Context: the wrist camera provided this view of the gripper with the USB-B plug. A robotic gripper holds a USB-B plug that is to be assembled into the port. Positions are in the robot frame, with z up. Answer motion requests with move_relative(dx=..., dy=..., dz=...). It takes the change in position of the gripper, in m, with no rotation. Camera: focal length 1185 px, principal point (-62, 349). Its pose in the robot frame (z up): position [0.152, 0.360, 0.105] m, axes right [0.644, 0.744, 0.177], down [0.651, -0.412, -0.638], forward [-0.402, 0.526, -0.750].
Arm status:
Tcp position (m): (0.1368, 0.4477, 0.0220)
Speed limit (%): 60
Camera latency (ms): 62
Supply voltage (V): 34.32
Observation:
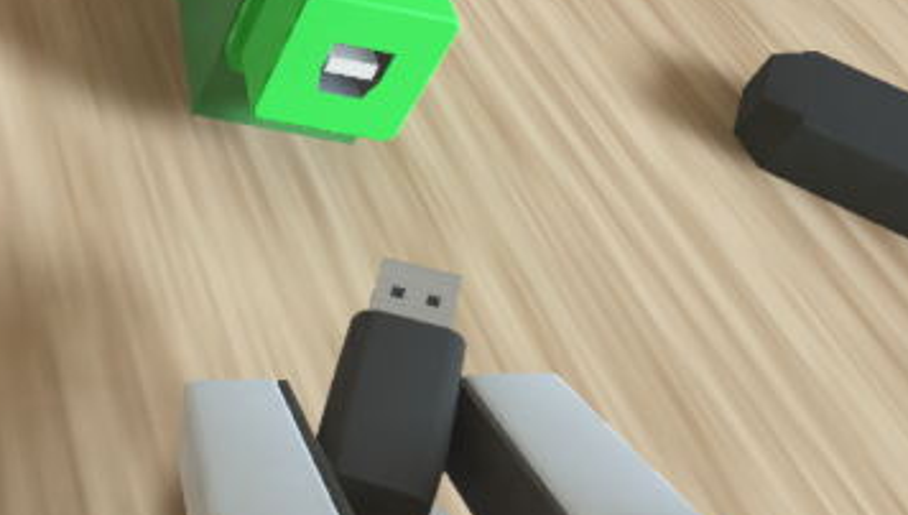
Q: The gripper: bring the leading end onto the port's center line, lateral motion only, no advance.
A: move_relative(dx=0.0000, dy=0.0000, dz=-0.0001)
